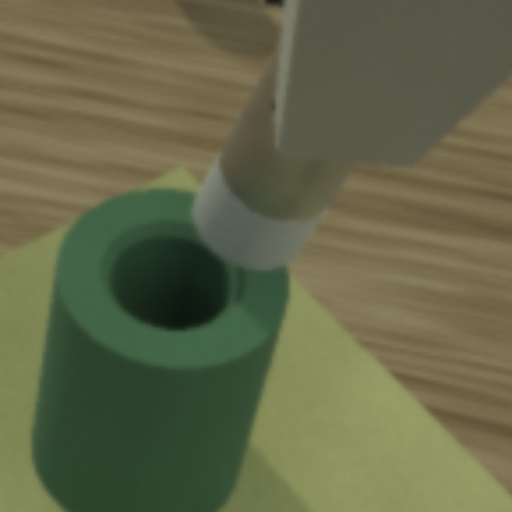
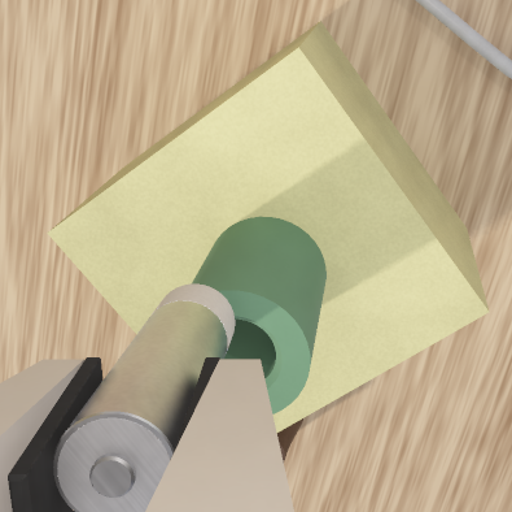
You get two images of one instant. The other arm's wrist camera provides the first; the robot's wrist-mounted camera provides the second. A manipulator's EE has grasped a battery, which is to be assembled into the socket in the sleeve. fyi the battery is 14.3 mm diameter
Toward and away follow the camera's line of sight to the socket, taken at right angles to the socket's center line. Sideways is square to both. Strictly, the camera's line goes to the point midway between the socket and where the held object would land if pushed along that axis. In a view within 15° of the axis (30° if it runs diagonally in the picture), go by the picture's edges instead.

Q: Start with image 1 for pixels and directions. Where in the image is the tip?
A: [248, 223]

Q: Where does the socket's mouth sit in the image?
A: [172, 275]

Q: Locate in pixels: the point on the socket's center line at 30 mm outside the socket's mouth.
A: [209, 100]

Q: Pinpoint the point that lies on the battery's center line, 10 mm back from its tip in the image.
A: [277, 173]

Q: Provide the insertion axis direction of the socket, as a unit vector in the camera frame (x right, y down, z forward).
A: [0.03, 0.59, 0.81]

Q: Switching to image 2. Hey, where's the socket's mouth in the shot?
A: [235, 357]

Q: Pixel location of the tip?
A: [195, 321]

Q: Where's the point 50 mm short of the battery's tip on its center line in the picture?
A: [114, 472]

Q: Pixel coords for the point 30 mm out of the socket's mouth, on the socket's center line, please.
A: [195, 467]

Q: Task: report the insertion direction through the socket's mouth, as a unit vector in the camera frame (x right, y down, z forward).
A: [0.08, -0.34, 0.94]

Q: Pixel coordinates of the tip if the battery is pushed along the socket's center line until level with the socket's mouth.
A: [199, 313]

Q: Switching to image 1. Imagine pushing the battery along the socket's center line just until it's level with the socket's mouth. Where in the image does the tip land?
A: [244, 239]

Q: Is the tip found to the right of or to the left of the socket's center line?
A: Right

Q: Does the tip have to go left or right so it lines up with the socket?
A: Left

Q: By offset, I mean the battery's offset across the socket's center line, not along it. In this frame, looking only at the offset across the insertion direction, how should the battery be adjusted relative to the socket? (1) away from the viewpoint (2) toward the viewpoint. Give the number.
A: 2

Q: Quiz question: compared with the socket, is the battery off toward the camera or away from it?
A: Away from it

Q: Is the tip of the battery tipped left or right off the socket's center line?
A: Left

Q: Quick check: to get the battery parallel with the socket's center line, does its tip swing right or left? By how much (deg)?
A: Right, 11°

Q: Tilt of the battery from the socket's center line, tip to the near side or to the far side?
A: Far side

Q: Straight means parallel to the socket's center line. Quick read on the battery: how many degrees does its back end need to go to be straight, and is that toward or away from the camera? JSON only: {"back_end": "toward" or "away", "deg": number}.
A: {"back_end": "away", "deg": 2}

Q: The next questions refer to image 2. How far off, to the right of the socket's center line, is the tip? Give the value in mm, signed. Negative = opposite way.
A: -9.4

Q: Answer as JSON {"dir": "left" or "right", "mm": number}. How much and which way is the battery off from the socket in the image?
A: {"dir": "left", "mm": 9.4}
